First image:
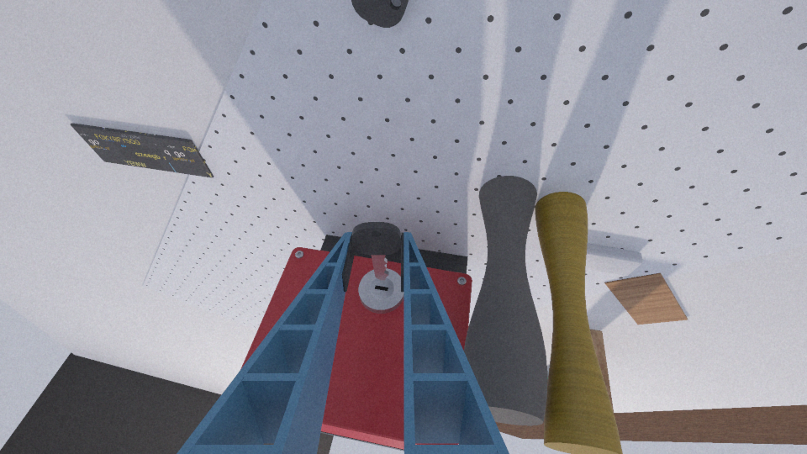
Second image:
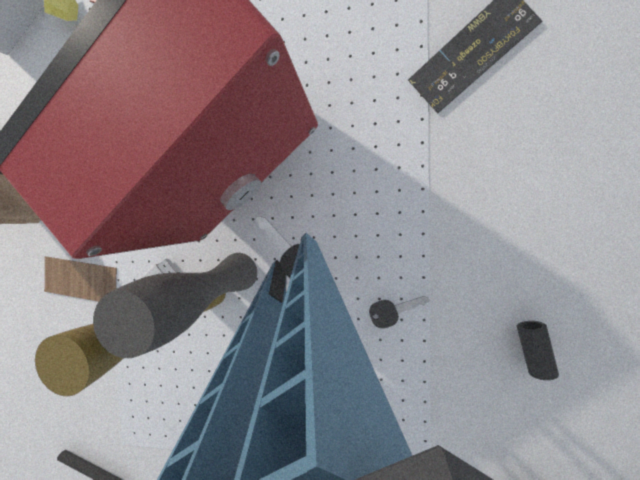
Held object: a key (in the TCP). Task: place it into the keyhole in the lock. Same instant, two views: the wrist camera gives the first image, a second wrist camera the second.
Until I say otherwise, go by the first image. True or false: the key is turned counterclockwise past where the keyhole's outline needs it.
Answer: True
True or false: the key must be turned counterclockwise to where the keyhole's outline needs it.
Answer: False
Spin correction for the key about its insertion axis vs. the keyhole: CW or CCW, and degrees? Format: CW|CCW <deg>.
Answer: CW 10.6
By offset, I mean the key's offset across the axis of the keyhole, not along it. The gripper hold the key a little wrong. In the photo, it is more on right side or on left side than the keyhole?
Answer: Right side
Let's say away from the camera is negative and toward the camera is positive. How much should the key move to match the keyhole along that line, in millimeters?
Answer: -2.2 mm
